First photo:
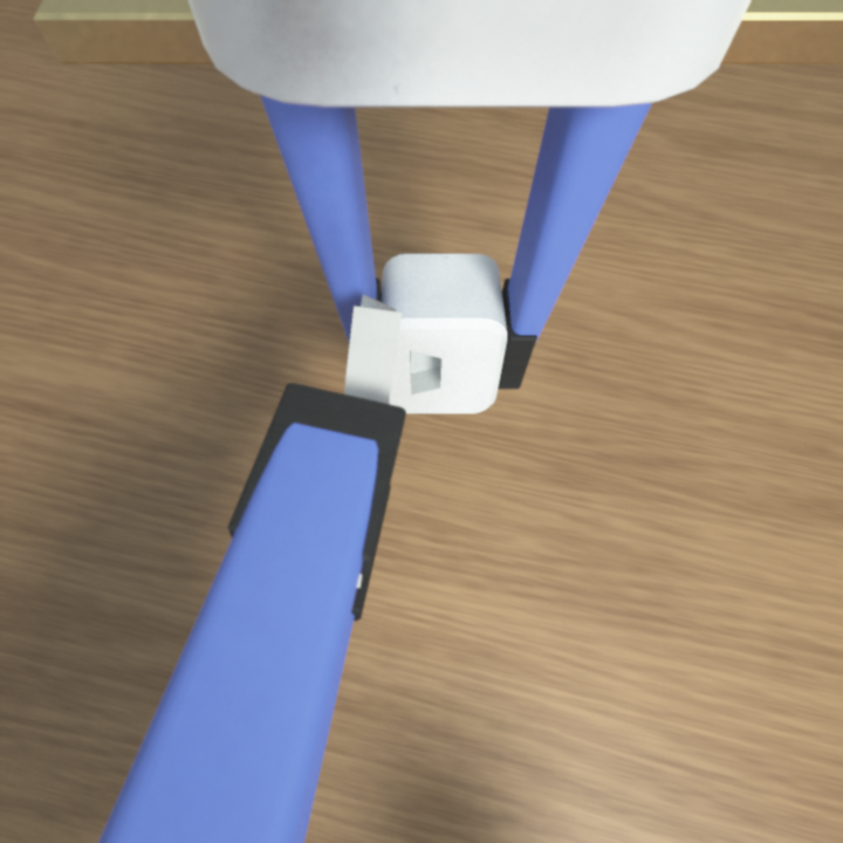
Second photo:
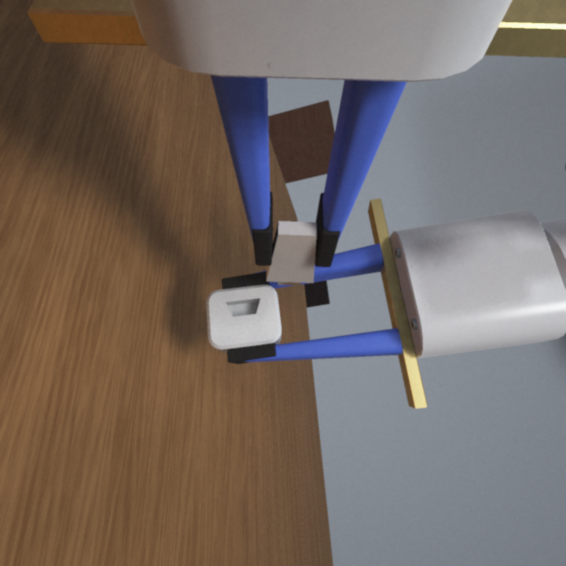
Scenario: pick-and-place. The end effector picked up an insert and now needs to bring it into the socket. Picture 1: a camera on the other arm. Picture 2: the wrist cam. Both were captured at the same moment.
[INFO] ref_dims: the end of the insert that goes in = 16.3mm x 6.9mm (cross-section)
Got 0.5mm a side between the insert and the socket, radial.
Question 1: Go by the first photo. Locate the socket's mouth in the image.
(425, 373)

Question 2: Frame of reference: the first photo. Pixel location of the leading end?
(377, 325)

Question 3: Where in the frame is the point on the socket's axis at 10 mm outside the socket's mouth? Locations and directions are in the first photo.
(426, 405)

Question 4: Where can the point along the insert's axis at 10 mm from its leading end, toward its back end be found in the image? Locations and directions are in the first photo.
(372, 361)

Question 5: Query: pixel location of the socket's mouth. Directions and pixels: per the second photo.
(243, 307)

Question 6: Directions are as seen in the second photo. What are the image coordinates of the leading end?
(289, 278)

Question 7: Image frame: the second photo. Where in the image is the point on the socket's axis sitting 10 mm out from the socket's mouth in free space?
(241, 303)

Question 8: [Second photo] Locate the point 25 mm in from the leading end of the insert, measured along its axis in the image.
(292, 258)

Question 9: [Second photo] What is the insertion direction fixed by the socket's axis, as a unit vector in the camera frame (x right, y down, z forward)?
[-0.01, 0.29, 0.96]

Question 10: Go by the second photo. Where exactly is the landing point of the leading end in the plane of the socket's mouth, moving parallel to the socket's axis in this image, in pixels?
(288, 282)

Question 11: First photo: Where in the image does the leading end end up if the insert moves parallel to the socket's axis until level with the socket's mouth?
(379, 302)

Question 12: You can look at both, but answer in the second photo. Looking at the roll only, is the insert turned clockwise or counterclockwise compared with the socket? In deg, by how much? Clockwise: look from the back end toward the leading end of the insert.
8° clockwise

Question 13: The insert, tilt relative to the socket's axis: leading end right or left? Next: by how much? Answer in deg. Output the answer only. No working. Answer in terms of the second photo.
1° left

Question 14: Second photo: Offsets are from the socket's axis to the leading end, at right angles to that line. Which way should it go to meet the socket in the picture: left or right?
Left

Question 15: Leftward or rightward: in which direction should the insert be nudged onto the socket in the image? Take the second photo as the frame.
Leftward

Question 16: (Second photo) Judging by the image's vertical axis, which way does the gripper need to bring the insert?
Down

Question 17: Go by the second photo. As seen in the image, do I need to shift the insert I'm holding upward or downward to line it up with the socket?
downward

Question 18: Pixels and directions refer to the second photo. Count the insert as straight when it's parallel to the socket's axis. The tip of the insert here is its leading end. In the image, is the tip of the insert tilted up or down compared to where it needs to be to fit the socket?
down

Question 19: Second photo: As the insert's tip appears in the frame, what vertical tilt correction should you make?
Tip tilted up
